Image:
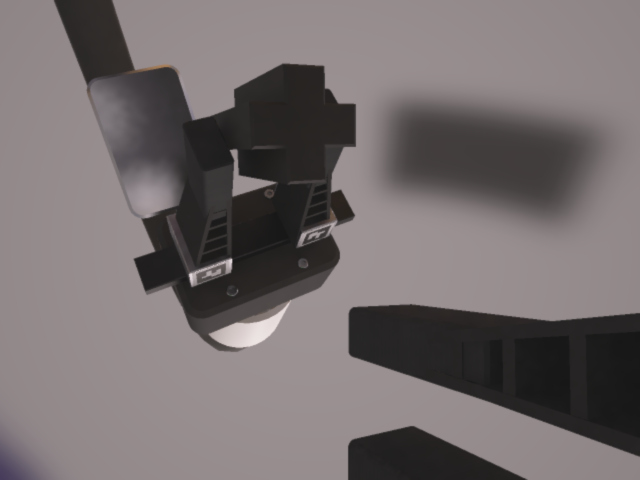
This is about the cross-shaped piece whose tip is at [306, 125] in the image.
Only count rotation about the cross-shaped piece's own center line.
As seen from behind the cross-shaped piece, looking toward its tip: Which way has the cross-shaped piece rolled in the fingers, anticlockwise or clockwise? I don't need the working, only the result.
Anticlockwise

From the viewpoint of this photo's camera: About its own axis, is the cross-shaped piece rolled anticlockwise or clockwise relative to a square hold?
Clockwise

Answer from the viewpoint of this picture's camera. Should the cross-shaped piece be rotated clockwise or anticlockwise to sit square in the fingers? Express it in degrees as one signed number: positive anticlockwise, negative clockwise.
13
